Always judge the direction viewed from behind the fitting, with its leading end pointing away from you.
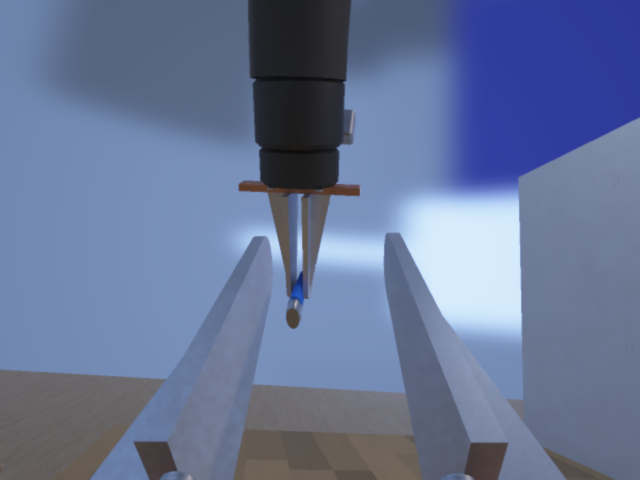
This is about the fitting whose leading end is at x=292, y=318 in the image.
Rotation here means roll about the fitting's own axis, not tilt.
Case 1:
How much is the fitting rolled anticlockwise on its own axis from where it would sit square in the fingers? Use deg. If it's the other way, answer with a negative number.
5
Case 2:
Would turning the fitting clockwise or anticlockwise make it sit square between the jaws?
clockwise
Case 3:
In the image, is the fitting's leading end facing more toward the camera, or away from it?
toward
